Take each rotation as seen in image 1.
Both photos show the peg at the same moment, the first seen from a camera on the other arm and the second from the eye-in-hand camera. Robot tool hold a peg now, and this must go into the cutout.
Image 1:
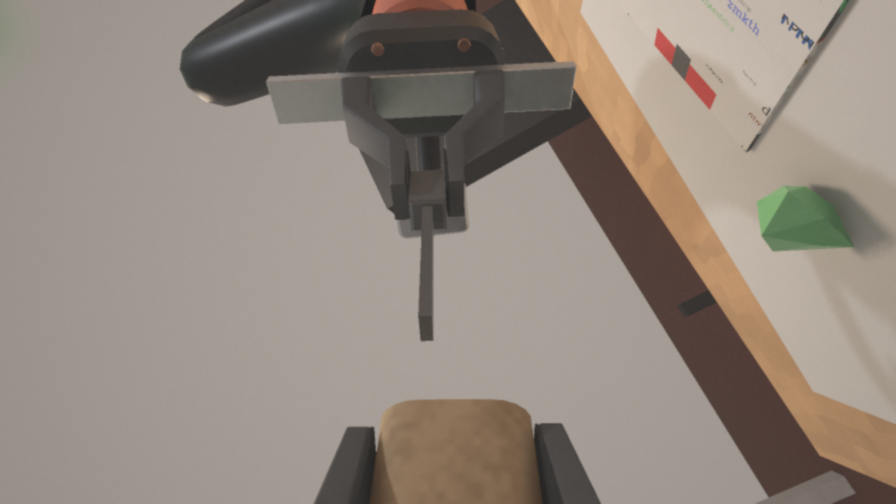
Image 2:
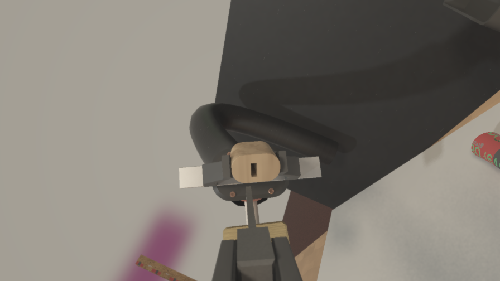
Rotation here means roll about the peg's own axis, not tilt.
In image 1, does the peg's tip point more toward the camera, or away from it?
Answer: toward
